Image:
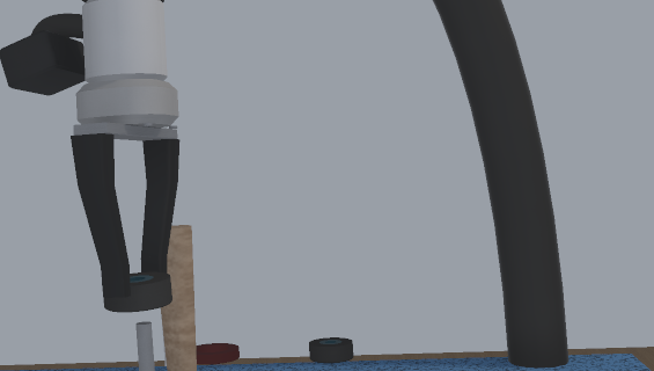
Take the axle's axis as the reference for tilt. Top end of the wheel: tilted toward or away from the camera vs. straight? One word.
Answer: toward
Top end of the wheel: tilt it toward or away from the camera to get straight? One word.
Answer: away
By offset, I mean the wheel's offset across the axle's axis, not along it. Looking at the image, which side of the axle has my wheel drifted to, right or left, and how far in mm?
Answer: Left, 2.1 mm
